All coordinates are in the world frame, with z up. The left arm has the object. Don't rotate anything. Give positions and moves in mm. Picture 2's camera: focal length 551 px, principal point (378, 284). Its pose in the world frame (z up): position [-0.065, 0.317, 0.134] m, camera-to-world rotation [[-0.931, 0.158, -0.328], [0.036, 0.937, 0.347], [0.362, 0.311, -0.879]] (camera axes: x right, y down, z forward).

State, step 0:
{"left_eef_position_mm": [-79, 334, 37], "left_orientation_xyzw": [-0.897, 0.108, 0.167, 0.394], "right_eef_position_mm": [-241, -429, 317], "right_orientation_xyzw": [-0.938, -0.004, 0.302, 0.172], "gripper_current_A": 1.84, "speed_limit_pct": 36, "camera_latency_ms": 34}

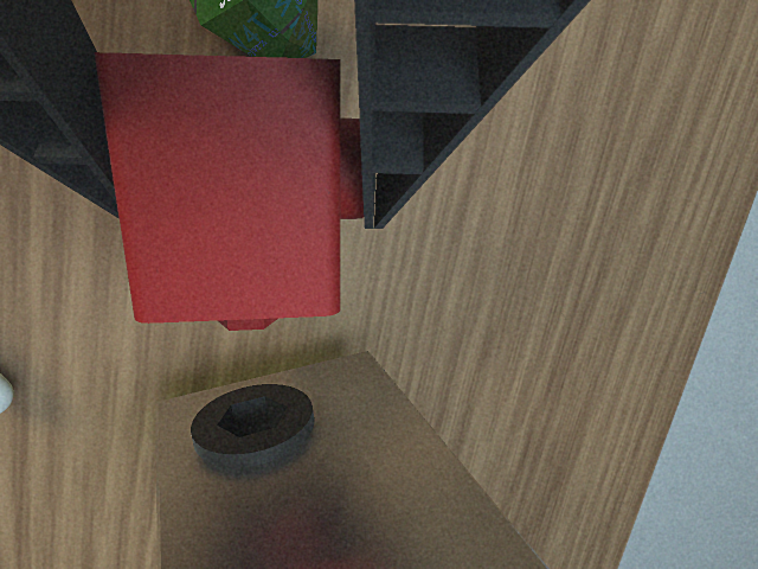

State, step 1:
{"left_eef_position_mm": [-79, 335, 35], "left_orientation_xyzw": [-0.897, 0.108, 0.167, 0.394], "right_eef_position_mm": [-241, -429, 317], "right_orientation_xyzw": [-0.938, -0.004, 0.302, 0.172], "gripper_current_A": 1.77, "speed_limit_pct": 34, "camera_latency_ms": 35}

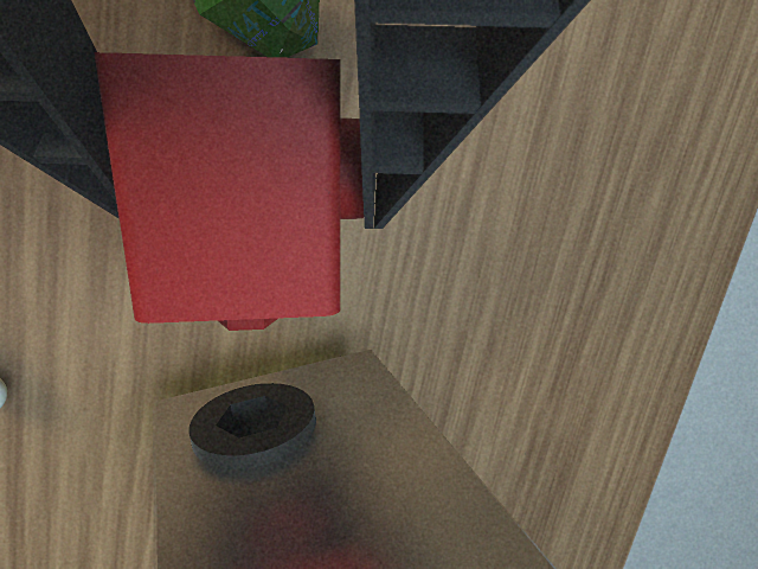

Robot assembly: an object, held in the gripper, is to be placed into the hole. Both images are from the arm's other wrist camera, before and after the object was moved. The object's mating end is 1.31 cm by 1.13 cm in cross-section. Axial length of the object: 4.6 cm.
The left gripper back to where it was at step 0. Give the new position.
[-79, 334, 37]
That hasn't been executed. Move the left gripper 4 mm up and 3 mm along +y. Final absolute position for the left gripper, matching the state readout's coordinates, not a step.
[-79, 338, 39]
